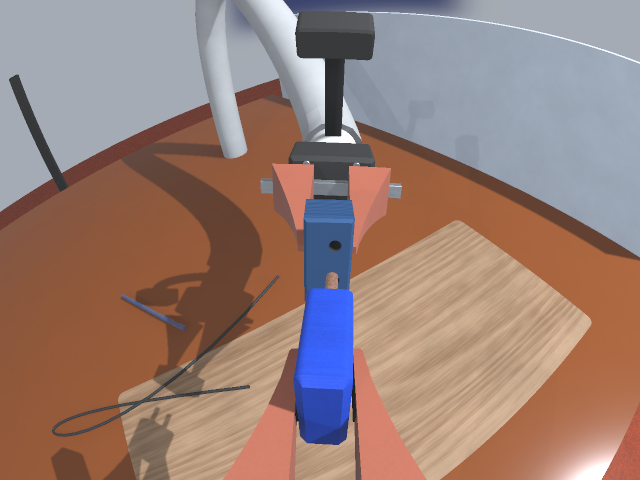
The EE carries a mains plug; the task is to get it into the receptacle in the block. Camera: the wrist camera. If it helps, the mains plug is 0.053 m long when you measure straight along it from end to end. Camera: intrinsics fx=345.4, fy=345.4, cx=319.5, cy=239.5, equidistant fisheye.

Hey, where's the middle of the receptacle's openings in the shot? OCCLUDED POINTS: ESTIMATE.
(334, 263)
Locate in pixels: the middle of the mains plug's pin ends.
(331, 295)
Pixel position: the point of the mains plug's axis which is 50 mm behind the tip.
(323, 411)
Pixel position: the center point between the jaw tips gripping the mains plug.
(326, 352)
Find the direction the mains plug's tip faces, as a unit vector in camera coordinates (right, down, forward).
[0.07, -0.52, 0.85]
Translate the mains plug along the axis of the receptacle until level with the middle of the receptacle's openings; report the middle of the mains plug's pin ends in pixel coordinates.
(331, 255)
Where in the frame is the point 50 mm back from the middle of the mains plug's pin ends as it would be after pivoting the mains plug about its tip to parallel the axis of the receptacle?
(333, 410)
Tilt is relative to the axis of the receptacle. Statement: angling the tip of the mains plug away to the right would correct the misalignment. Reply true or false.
false
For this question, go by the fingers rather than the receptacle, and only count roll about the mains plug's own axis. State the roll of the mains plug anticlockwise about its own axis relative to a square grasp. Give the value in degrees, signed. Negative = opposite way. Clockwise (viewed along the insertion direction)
0
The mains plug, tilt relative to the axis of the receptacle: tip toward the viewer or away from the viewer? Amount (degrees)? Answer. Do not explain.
0°
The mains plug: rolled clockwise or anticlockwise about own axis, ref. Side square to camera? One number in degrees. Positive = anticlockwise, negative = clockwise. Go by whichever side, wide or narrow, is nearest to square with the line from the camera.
+2
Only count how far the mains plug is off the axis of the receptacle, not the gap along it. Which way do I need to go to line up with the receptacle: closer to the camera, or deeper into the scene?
Deeper into the scene.
